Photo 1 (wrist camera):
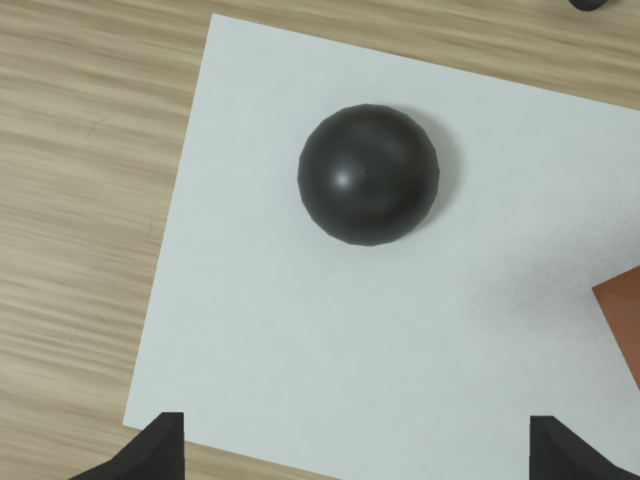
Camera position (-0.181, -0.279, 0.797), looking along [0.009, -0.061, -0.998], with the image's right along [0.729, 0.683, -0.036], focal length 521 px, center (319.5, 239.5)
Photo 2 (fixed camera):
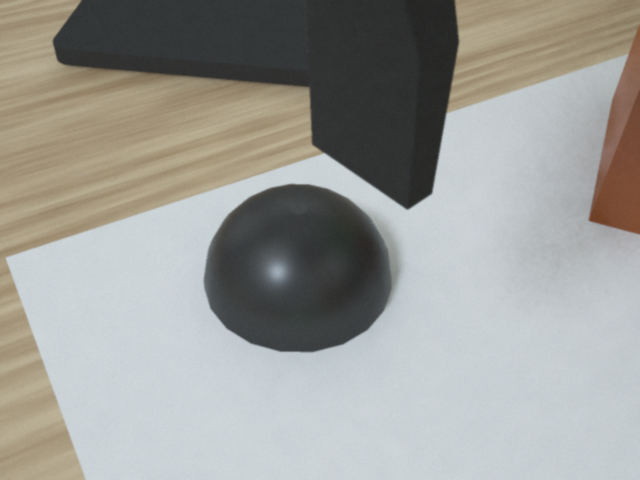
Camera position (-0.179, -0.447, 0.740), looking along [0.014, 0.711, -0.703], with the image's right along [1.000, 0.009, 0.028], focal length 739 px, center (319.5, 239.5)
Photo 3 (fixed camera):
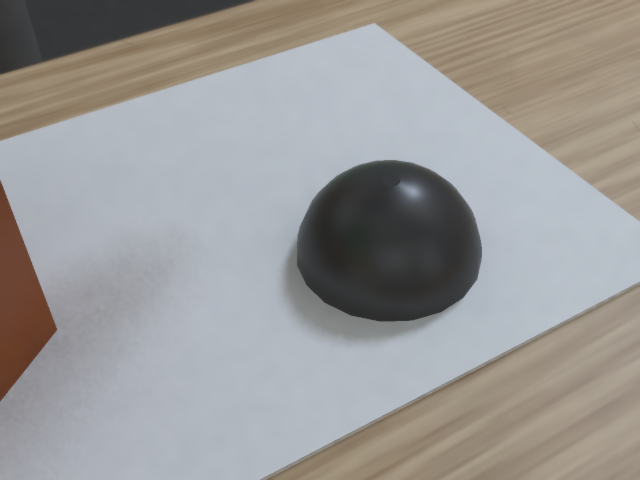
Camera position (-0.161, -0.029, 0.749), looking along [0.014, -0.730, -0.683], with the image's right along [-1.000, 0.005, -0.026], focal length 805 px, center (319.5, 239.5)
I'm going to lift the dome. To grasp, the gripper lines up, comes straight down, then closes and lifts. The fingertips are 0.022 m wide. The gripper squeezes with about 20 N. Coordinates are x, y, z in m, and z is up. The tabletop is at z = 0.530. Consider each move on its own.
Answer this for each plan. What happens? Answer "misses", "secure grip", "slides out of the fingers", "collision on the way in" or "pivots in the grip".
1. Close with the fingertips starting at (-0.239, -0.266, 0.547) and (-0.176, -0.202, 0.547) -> slides out of the fingers
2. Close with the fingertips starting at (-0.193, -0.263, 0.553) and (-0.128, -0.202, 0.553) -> collision on the way in
